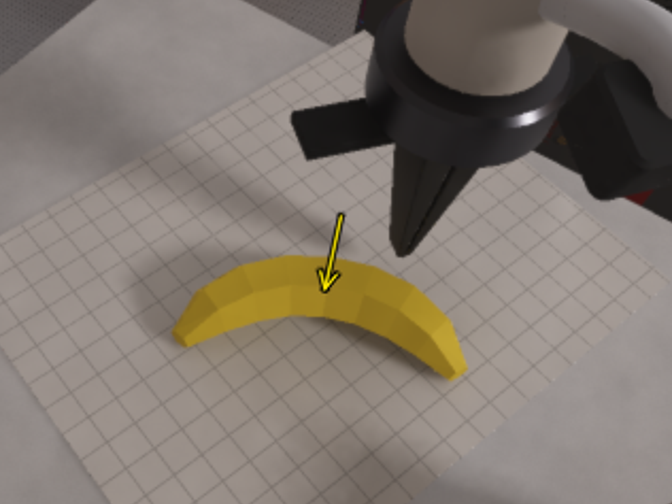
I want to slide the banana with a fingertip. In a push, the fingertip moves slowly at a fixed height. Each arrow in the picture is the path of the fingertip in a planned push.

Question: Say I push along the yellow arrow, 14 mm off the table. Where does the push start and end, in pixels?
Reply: From (341, 215) to (324, 288)

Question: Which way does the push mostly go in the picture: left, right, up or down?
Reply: down

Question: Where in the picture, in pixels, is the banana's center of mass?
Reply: (323, 301)

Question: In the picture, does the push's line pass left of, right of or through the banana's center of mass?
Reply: Through it

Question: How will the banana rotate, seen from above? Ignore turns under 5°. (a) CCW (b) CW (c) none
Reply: c
